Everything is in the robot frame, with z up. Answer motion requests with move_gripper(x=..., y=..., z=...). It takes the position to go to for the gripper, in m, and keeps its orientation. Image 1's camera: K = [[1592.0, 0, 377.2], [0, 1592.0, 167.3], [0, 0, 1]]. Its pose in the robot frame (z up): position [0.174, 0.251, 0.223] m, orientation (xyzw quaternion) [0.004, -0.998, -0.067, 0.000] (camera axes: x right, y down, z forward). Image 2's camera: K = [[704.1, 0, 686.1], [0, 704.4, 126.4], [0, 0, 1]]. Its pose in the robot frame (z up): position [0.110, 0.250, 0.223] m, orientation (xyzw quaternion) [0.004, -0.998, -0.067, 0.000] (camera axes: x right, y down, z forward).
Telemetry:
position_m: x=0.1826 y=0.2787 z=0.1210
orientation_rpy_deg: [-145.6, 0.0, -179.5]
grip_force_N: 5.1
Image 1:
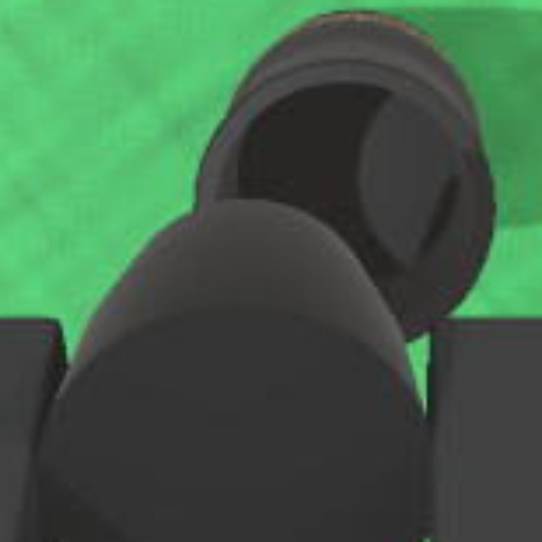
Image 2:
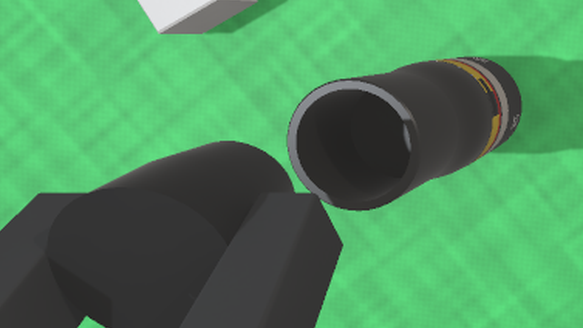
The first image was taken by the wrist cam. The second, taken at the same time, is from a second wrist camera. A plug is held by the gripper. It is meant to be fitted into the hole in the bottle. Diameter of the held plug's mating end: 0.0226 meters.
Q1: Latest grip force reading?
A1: 5.1 N
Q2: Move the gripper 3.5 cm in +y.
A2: move_gripper(x=0.1826, y=0.3137, z=0.1210)
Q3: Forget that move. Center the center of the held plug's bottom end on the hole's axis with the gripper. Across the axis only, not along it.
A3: move_gripper(x=0.1760, y=0.2753, z=0.1210)
